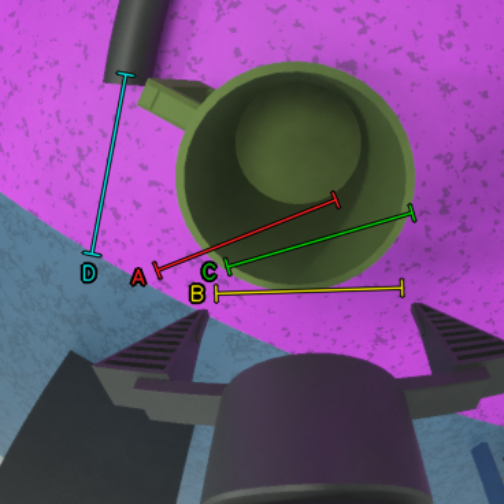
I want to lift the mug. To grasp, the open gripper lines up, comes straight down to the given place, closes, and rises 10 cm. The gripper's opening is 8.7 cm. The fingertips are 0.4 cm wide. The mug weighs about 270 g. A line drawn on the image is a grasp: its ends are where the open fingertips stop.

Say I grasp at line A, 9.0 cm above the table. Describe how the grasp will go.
It's held firmly, and lifts cleanly.
